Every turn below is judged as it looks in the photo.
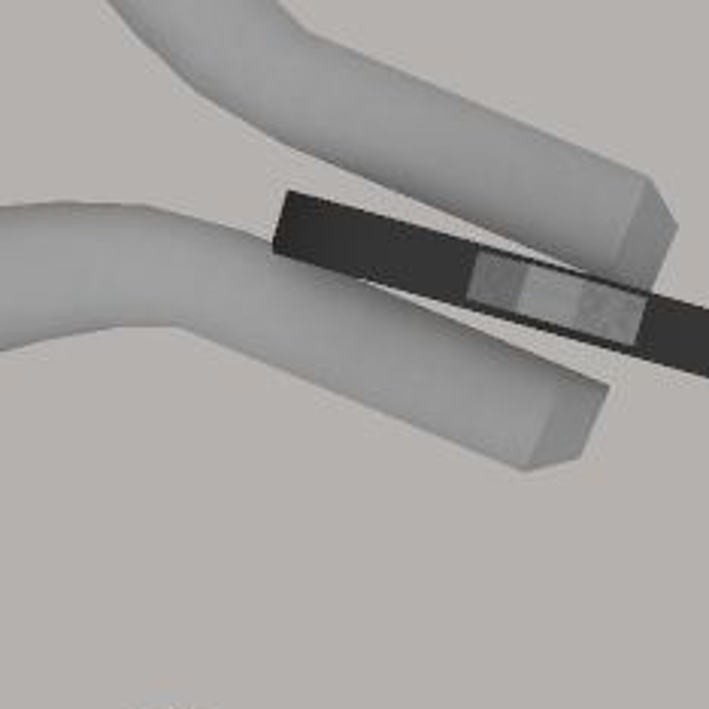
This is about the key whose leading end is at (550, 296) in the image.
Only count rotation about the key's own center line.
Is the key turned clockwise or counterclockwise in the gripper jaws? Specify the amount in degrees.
7° counterclockwise
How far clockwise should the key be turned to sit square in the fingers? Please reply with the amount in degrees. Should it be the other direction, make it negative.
7
